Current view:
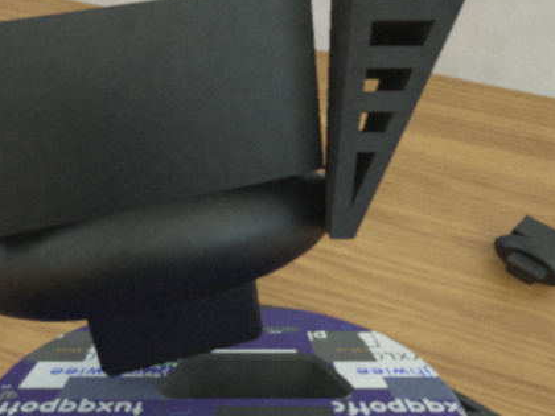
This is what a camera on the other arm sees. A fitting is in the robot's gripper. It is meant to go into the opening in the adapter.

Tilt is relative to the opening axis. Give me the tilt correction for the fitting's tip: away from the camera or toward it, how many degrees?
Toward the camera, 5°
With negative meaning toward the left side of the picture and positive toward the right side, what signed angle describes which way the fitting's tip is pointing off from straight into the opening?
+9°
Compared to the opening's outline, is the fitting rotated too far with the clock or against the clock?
against
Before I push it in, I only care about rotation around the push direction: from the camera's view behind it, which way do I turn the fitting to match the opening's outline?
Clockwise
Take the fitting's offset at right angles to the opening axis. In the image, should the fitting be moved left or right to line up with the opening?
Right
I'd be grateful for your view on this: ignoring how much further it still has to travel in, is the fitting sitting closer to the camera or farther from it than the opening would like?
farther
